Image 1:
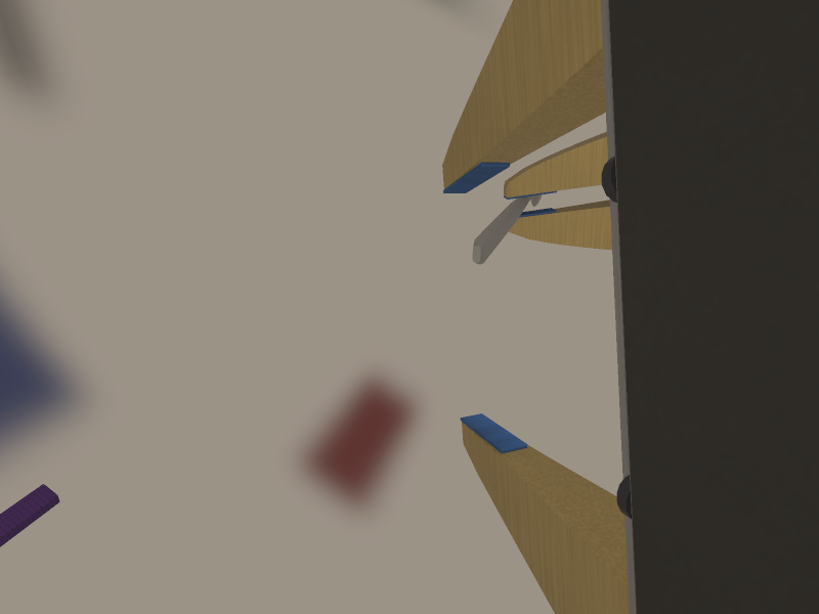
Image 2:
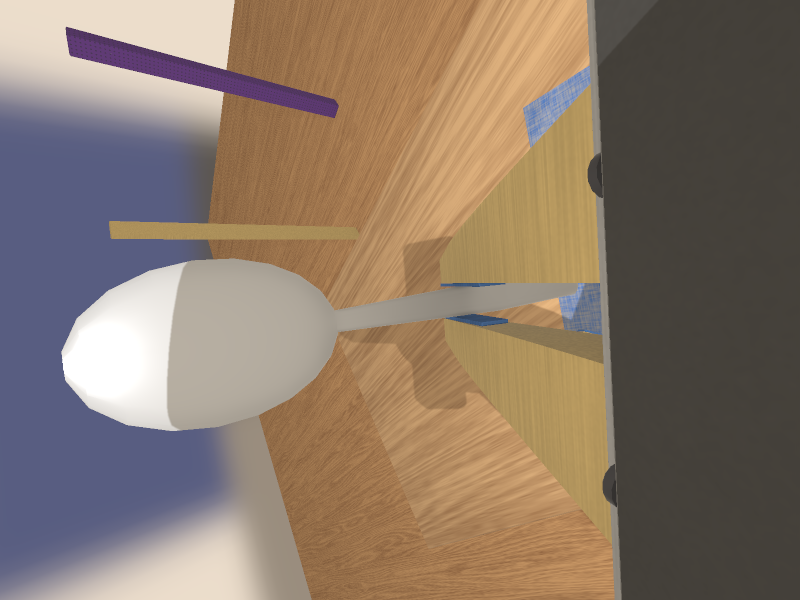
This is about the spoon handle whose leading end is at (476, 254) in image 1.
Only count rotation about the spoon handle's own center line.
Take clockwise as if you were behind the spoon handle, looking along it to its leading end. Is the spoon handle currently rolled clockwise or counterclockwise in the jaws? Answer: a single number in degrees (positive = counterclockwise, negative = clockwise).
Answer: 8
